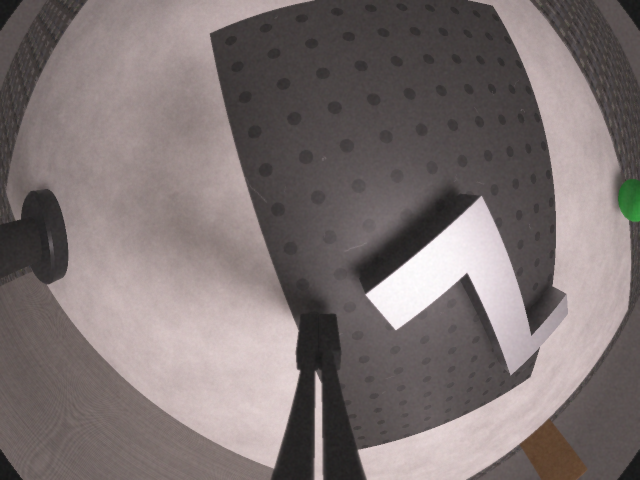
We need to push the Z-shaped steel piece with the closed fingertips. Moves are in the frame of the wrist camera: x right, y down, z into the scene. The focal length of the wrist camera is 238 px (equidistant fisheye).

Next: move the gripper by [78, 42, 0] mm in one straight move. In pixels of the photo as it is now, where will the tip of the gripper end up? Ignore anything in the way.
[438, 374]

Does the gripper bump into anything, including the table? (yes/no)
no
